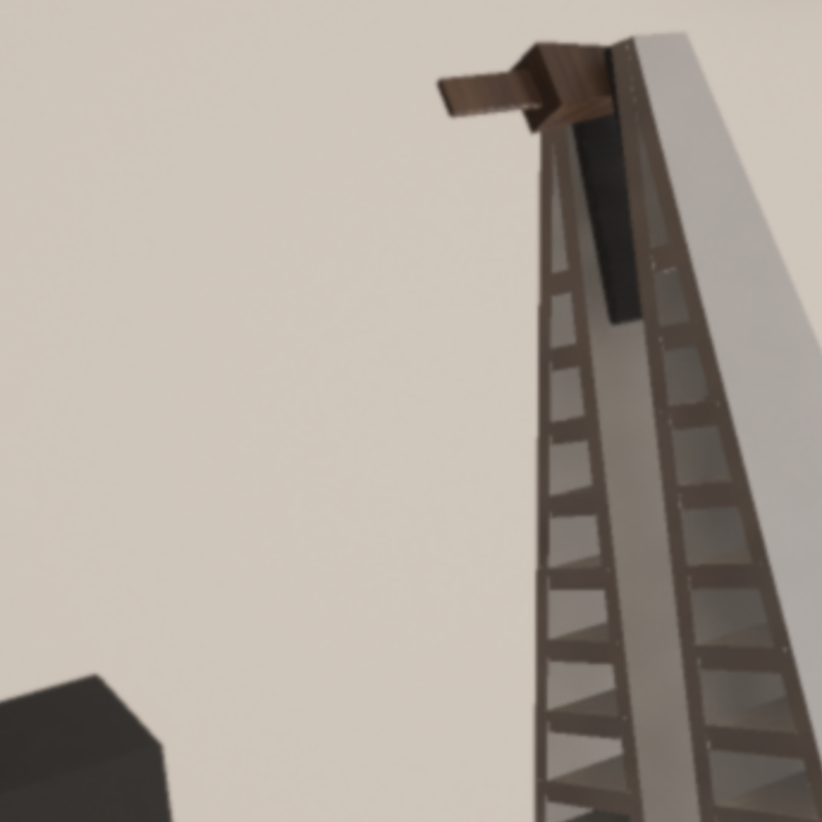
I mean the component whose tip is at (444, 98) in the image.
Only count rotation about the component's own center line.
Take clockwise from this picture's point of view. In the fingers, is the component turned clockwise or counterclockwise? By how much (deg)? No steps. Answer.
counterclockwise, 17°
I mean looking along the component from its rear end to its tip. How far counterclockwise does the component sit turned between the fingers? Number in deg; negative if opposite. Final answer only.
-17
